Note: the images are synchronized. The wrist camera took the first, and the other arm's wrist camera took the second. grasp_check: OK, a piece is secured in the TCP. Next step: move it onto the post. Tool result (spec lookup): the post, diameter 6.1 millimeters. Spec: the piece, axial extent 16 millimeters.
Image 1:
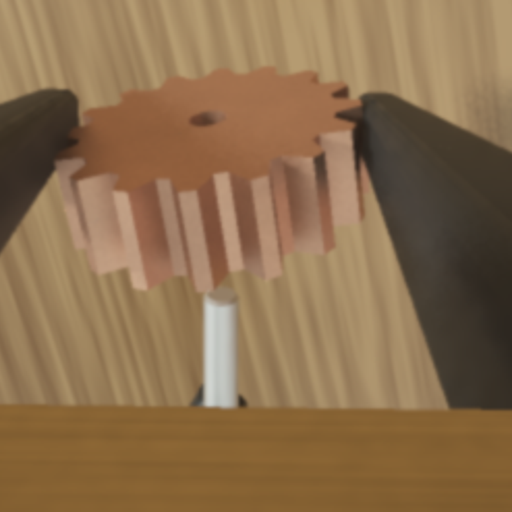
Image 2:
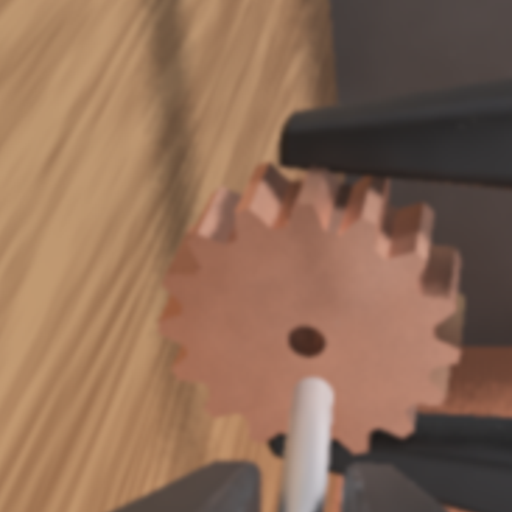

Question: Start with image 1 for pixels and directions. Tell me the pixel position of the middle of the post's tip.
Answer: [221, 294]

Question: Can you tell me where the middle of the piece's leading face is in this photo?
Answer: [221, 202]

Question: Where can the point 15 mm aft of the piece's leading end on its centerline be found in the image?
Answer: [208, 121]

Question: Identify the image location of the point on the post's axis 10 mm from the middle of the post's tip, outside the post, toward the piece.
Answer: [221, 240]

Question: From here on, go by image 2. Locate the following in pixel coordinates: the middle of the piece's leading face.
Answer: [306, 341]

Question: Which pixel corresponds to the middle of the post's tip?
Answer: [312, 393]

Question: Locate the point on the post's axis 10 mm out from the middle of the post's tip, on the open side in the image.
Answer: [316, 360]

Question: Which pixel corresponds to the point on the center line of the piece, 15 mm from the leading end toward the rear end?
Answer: [320, 292]

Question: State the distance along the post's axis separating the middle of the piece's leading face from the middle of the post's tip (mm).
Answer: 16.0 mm

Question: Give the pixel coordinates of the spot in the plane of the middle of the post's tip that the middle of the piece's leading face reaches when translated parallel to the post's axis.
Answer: [300, 391]

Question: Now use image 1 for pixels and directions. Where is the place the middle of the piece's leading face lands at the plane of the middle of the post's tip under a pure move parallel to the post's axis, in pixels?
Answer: [221, 288]

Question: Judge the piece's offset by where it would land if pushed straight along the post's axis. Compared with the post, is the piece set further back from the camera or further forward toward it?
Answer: Further back

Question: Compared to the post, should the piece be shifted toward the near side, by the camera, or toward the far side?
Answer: Toward the near side, 1.8 mm.

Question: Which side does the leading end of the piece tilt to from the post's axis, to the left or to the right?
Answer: Right

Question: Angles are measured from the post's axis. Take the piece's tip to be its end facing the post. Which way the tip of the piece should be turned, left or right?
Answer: It should be turned to the left.

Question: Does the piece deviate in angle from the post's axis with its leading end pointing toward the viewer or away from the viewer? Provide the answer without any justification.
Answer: Away

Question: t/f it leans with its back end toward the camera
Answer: true
